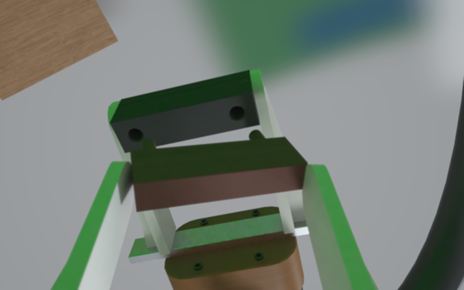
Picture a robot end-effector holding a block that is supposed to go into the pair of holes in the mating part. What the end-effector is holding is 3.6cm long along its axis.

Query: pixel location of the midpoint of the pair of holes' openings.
[185, 124]
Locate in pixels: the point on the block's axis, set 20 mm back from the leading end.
[214, 163]
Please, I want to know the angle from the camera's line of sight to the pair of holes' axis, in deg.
32
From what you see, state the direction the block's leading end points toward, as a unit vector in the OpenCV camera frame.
[-0.29, -0.48, 0.83]
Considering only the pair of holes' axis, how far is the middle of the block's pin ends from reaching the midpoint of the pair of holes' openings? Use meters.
0.0075 m
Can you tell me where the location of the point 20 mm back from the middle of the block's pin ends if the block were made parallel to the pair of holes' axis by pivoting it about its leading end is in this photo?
[201, 167]
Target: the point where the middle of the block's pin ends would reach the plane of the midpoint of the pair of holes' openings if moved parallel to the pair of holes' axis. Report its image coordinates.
[204, 130]
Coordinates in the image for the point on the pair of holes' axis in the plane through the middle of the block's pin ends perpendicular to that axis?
[183, 133]
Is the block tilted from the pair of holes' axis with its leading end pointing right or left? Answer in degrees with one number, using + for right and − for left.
-15
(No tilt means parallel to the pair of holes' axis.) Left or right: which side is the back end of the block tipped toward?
Right
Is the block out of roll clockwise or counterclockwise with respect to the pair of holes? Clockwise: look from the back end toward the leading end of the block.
Clockwise
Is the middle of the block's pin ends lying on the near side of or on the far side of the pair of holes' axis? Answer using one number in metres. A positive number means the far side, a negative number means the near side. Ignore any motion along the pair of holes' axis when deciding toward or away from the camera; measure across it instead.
+0.0018
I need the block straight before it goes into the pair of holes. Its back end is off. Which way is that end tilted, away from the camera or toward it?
Toward the camera.
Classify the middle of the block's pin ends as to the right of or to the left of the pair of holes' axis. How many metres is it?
0.0088 m right
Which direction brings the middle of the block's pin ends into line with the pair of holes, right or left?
Left
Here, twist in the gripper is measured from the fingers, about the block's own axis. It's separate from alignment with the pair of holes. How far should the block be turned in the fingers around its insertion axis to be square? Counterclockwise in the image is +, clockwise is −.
2°
